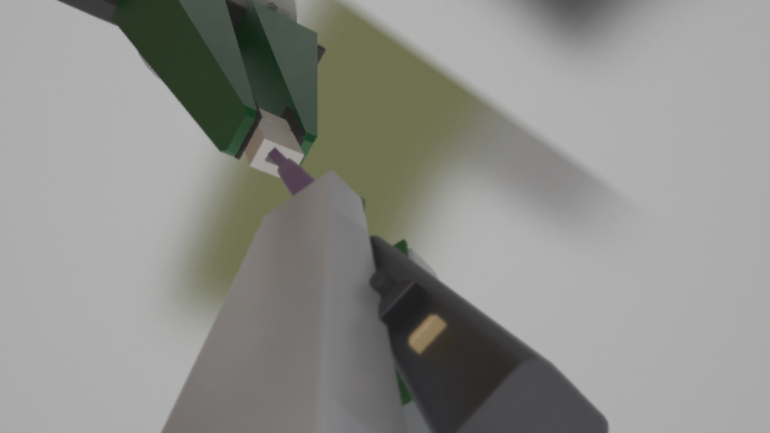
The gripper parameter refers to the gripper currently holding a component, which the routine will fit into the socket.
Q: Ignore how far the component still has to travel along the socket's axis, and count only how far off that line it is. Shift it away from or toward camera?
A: Away
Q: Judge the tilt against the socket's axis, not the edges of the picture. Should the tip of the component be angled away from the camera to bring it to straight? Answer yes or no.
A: no
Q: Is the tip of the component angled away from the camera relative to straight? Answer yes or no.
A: yes
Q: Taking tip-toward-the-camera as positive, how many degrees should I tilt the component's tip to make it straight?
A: 8 degrees
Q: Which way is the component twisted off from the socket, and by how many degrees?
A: Clockwise, 20°
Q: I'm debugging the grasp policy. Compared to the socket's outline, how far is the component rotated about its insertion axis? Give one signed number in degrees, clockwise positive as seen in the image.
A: 20°
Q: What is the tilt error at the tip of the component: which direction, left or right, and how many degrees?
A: Left, 6°
